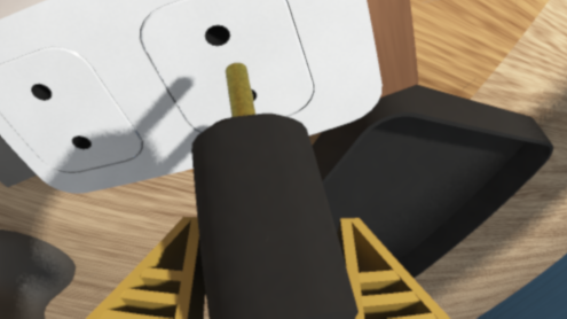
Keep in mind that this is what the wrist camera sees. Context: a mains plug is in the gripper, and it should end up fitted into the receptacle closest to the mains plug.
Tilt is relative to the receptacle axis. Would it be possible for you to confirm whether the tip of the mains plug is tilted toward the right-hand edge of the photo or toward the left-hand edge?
It is tilted toward the left-hand edge.

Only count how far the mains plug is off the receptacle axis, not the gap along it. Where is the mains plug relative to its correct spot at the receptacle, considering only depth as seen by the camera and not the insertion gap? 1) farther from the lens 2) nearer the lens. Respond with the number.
1

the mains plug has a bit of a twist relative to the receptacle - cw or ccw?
cw

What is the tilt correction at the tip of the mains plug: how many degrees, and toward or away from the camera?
8° away from the camera

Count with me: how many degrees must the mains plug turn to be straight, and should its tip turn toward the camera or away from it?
8 degrees, away from the camera.

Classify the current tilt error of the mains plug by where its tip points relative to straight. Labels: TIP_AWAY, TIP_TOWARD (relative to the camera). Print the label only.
TIP_TOWARD
